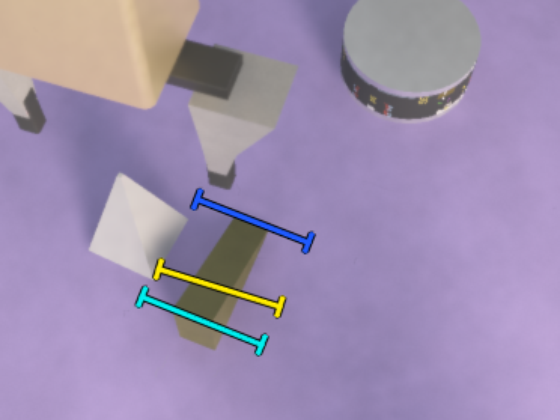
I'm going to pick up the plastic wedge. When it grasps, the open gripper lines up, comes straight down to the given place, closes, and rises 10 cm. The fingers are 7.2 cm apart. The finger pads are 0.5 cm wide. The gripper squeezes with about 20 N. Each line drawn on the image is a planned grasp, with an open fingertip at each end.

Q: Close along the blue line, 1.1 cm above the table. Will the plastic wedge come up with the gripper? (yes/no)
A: no
